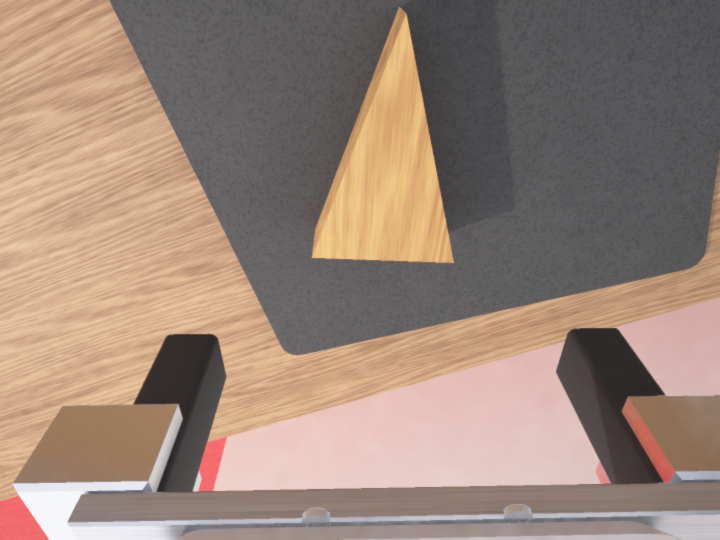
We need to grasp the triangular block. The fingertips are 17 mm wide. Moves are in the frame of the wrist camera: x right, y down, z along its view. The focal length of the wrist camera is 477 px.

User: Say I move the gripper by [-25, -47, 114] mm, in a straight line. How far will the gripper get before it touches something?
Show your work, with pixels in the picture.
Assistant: Path of the gripper's tip: [392, 355] to [328, 223]
Height above the table: 146 mm to 24 mm
After 118 mm, a finger hits the triangular block at [423, 240].
Answer: About 118 mm

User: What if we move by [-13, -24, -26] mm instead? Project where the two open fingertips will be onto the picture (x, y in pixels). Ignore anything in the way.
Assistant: [128, 268] and [552, 262]

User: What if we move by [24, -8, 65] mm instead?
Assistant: [327, 308] and [552, 305]

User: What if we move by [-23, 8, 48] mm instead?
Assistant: [197, 354] and [444, 350]

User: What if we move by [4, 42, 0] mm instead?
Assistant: [238, 512] and [576, 506]
